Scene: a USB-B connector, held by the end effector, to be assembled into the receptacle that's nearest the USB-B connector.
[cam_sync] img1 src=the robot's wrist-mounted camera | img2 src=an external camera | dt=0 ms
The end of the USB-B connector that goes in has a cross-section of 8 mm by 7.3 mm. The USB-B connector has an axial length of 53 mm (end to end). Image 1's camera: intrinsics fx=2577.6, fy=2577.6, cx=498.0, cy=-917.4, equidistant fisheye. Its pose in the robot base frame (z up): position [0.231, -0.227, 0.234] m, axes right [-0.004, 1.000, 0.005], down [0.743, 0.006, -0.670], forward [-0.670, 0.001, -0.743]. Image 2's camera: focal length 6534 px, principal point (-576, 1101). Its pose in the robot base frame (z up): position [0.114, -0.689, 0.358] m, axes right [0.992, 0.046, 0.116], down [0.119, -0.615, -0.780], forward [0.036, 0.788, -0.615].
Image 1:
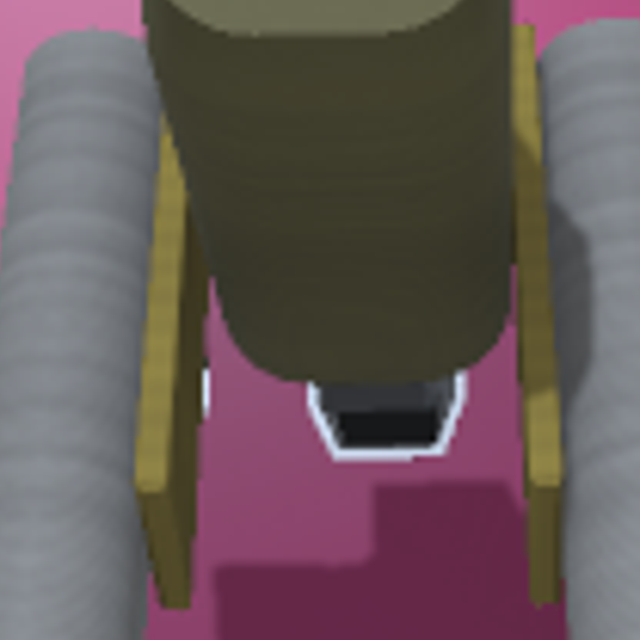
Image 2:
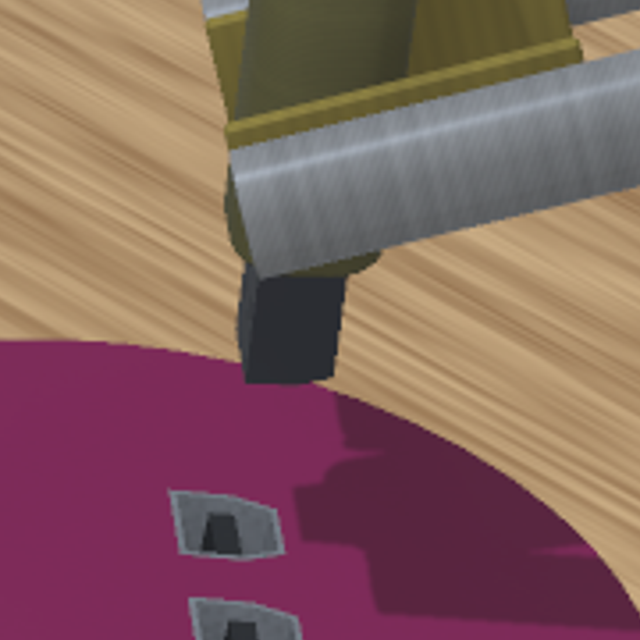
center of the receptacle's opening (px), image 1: (385, 389)
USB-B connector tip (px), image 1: (376, 352)
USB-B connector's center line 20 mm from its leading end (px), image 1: (359, 225)
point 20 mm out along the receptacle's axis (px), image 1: (373, 310)
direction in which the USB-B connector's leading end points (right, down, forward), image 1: [0.00, 0.73, 0.68]
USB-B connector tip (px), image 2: (284, 360)
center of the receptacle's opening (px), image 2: (227, 527)
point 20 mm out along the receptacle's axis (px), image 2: (275, 319)
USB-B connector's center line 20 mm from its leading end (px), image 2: (313, 143)
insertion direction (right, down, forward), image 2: [-0.12, 0.78, 0.62]
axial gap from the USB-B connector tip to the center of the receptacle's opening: 1.63 cm
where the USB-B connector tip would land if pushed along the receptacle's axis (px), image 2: (245, 528)
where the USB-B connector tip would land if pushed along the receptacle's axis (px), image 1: (386, 412)
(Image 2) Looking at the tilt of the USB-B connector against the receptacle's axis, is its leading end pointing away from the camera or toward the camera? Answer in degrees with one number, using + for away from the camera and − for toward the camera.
1
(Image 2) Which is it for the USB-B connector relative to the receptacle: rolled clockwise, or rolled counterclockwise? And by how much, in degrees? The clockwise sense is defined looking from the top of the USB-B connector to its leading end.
1° clockwise
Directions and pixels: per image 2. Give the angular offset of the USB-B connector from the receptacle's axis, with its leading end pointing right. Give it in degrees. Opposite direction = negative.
5
